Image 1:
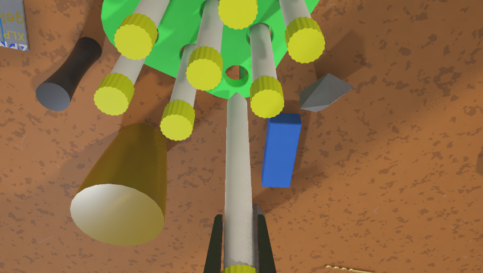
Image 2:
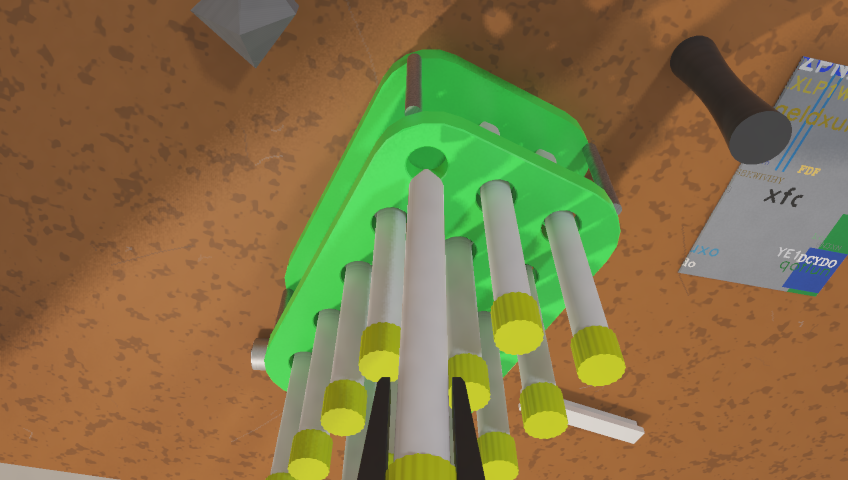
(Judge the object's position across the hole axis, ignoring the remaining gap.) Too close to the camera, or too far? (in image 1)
Too far.
